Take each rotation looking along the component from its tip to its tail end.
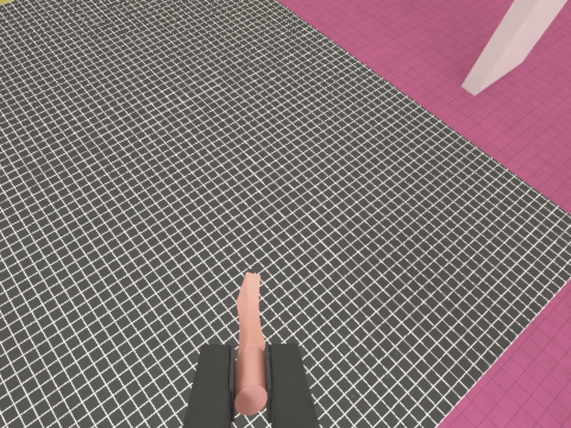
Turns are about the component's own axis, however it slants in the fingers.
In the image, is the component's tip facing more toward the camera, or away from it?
away
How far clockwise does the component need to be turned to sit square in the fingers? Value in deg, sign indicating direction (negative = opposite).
16
